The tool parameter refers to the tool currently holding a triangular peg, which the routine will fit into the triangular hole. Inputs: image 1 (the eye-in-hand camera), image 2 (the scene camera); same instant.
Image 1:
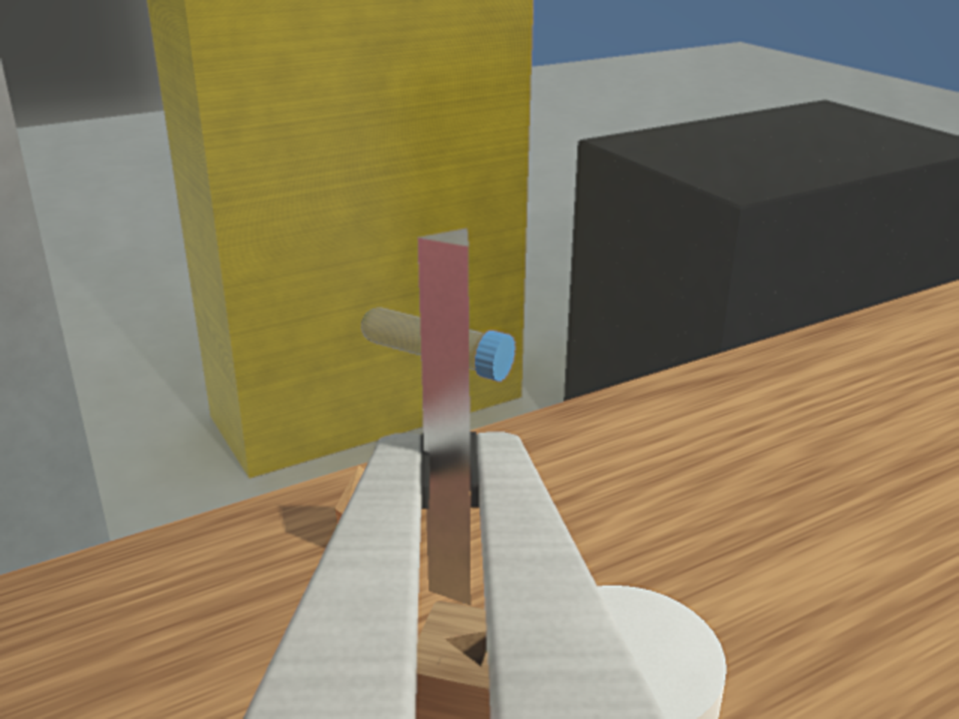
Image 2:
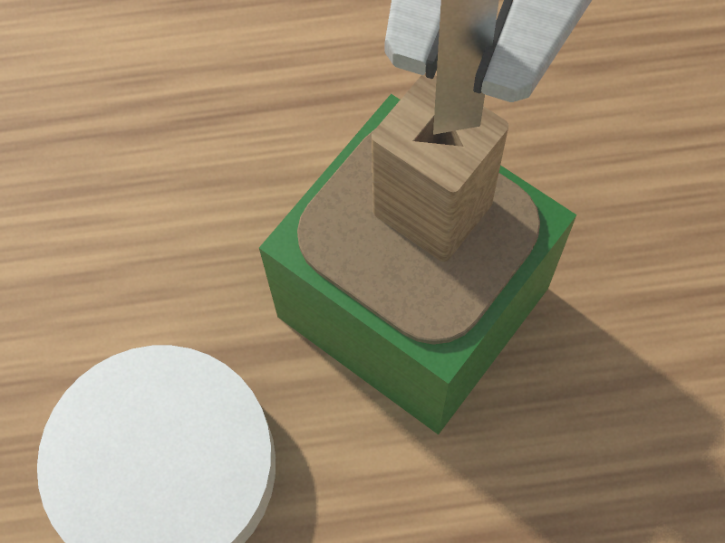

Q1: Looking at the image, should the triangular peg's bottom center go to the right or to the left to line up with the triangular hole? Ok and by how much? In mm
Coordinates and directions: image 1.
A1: right, 2.8 mm

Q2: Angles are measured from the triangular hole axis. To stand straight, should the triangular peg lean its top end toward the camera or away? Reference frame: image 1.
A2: toward

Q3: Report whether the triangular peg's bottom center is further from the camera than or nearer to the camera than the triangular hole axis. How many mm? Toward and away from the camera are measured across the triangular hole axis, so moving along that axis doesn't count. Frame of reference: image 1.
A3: further, 2.2 mm

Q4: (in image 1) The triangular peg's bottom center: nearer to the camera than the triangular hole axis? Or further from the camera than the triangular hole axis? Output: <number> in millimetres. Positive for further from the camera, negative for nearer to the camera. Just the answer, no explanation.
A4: 2.2

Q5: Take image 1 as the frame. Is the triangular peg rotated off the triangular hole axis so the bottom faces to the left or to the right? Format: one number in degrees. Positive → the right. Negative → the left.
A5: 0

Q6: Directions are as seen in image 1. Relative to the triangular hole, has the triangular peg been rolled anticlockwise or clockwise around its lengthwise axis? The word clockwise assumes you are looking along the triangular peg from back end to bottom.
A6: anticlockwise

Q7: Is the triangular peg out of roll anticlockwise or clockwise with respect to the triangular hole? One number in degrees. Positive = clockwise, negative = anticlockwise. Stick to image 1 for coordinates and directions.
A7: -17
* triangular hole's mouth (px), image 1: (473, 644)
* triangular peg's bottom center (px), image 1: (456, 590)
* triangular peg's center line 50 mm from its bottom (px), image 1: (452, 311)
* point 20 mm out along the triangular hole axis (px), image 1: (473, 551)
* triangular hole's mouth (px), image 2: (440, 130)
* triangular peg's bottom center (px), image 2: (454, 118)
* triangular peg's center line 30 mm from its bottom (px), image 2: (462, 26)
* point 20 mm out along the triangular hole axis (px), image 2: (445, 71)
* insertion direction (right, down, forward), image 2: [0.02, 0.36, 0.93]
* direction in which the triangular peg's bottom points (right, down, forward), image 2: [0.03, 0.31, 0.95]
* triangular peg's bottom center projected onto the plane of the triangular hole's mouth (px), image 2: (450, 145)
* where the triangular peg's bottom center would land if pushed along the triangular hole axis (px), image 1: (456, 635)
